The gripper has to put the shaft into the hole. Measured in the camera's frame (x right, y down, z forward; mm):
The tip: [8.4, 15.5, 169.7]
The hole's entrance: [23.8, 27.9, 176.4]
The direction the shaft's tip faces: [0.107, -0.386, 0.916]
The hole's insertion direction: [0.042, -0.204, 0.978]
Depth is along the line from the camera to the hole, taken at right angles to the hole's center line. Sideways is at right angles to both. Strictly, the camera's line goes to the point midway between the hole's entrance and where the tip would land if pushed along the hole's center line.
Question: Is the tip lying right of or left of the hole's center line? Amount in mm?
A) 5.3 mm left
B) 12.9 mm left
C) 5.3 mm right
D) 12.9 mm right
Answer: B

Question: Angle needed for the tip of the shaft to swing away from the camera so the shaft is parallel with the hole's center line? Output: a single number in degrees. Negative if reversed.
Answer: 10

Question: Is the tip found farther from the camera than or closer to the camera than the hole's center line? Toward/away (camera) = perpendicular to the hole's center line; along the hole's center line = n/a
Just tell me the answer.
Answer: closer

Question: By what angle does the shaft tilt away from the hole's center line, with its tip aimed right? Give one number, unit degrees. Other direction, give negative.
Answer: 5
